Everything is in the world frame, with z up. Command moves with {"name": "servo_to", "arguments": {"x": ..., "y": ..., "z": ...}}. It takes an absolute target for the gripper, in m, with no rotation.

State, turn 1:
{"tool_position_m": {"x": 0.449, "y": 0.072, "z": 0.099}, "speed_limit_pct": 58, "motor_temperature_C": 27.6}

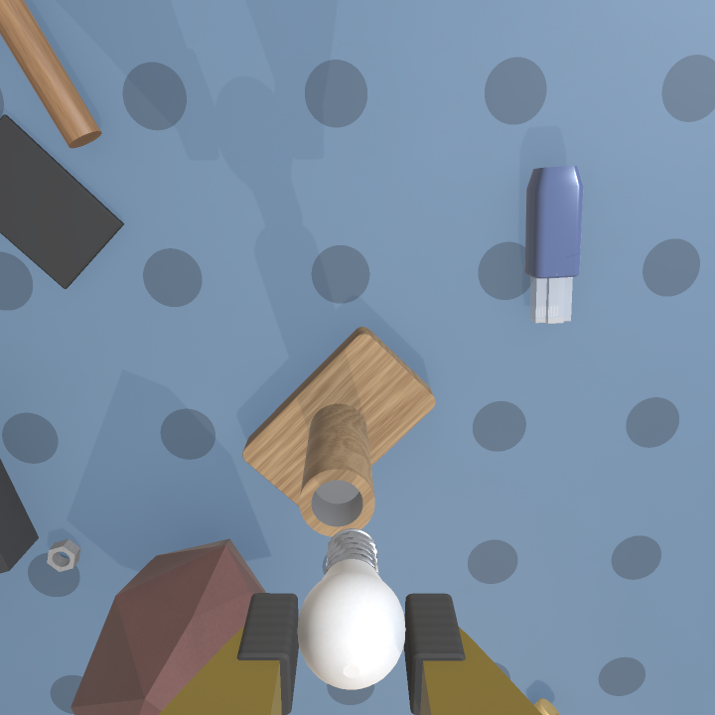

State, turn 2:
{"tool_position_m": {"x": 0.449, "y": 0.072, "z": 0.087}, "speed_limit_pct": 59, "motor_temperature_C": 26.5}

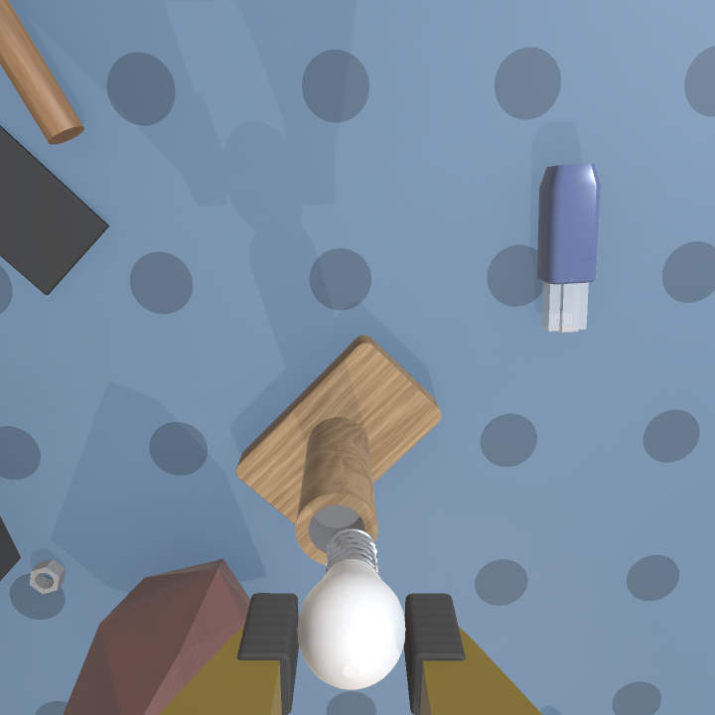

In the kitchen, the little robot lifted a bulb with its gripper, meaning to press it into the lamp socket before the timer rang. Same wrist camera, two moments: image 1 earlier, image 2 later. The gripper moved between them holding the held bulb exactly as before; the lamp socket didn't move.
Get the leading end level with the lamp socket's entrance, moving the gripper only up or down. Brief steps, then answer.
Now at {"x": 0.449, "y": 0.072, "z": 0.087}
Move by {"x": 0.000, "y": 0.000, "z": -0.001}
x: 0.449 + 0.000 = 0.449
y: 0.072 + 0.000 = 0.072
z: 0.087 - 0.001 = 0.086
Answer: {"name": "servo_to", "arguments": {"x": 0.449, "y": 0.072, "z": 0.086}}
